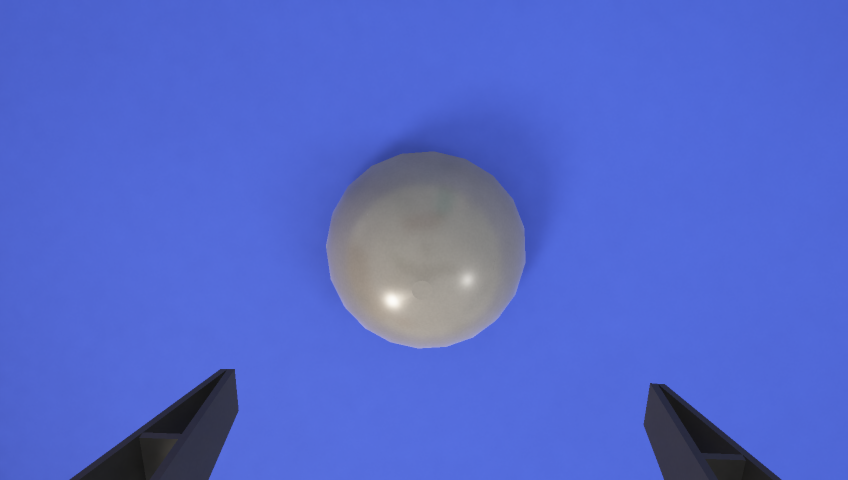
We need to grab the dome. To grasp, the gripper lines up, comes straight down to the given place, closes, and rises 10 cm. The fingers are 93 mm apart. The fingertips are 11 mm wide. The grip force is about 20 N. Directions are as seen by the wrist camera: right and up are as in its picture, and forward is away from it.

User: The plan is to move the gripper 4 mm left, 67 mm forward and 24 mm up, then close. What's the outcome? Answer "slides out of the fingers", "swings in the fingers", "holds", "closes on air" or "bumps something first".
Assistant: slides out of the fingers

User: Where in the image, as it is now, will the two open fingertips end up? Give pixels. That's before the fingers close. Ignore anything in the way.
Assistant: (283, 271) and (567, 280)

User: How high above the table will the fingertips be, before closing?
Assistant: 25 mm
